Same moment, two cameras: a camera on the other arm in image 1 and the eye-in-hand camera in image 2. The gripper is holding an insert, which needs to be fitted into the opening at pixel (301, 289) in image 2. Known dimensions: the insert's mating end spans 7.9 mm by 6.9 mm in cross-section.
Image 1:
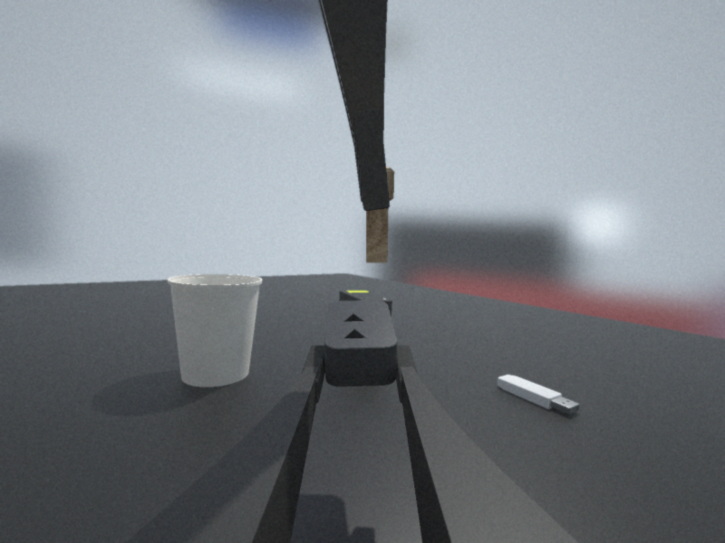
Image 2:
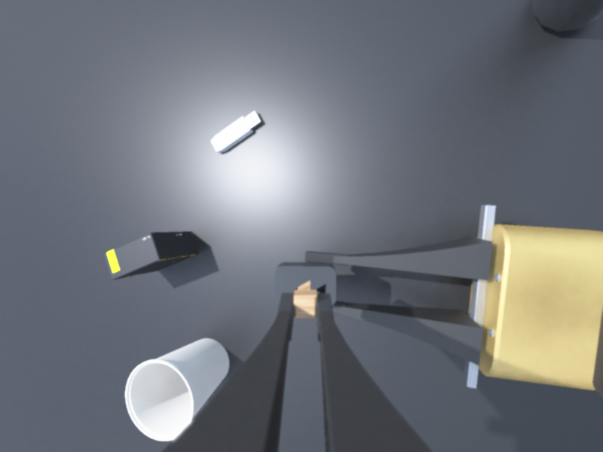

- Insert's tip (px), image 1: (376, 261)
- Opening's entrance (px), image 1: (353, 318)
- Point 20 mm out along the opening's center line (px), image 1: (353, 272)
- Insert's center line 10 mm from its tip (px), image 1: (376, 235)
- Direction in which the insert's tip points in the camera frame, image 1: [0.00, 0.94, 0.33]
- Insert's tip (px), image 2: (306, 287)
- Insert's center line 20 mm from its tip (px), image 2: (305, 297)
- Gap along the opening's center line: 25.6 mm
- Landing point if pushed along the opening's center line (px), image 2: (306, 277)
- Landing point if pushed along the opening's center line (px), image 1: (375, 321)
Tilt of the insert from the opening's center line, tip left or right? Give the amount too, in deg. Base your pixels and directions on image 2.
0 degrees
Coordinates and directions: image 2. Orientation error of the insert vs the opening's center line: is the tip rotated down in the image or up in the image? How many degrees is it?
1 degree up
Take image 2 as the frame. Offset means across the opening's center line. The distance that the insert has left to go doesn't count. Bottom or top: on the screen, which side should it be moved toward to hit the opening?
bottom
